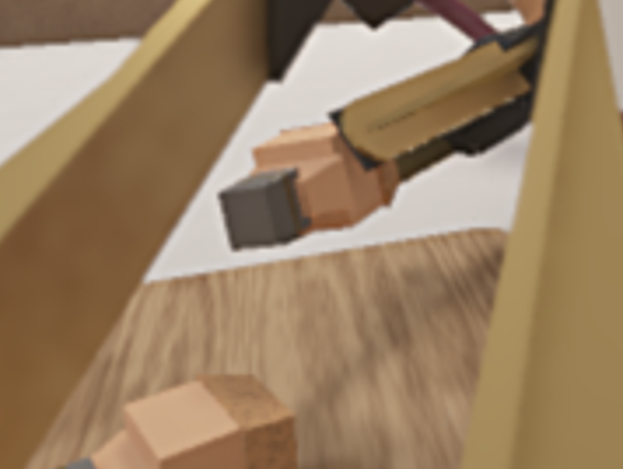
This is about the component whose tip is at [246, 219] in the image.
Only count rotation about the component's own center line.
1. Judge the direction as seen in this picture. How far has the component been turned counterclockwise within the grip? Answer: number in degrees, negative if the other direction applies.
-28

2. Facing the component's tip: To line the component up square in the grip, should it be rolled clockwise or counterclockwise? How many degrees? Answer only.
28° counterclockwise

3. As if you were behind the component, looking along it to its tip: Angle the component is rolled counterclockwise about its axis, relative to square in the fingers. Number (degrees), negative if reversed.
28

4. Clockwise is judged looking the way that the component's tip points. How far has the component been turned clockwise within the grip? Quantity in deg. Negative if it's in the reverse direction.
-28
